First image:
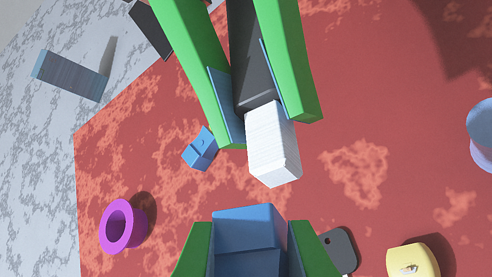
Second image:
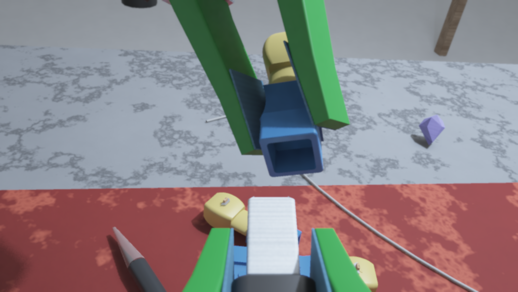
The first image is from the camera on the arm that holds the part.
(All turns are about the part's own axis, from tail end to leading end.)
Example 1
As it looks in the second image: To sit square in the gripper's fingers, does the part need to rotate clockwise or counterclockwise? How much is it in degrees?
20° counterclockwise

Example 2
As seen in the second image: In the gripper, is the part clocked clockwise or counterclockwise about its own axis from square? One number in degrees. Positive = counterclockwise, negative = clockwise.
-20

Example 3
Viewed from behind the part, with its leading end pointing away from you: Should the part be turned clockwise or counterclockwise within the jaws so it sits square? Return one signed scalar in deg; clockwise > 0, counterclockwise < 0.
20
